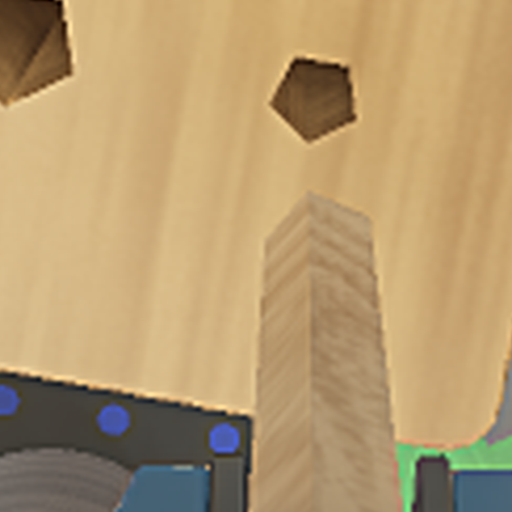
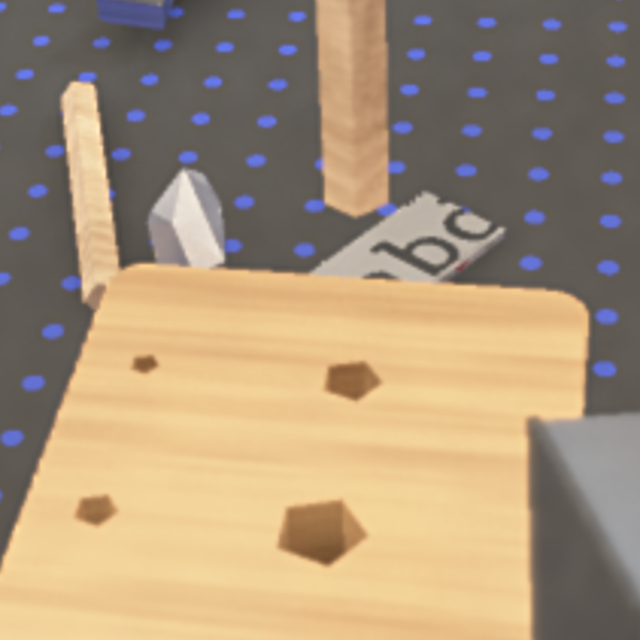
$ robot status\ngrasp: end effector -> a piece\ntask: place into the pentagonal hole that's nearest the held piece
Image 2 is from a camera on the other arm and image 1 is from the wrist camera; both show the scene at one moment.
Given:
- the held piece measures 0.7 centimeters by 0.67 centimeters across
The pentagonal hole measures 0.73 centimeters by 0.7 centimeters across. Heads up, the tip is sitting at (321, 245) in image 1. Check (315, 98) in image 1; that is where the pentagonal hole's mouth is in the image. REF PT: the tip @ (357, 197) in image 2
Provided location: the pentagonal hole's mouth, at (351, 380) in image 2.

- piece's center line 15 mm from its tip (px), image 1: (324, 351)
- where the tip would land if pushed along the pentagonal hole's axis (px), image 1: (317, 114)
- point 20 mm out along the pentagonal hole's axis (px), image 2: (346, 249)
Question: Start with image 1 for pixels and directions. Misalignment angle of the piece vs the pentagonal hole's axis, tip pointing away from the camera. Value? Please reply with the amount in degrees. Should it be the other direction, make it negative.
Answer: 0
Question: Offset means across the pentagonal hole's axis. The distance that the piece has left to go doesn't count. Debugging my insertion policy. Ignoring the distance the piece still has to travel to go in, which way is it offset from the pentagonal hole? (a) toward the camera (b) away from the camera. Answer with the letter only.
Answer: b
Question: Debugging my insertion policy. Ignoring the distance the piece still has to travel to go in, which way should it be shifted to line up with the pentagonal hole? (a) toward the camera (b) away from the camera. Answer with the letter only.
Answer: a
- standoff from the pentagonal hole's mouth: 27 mm
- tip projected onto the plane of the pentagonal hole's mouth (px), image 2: (362, 379)
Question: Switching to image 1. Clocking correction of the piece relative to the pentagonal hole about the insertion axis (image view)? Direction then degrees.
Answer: CCW 13 deg
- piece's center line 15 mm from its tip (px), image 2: (353, 83)
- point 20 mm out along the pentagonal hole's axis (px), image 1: (317, 185)
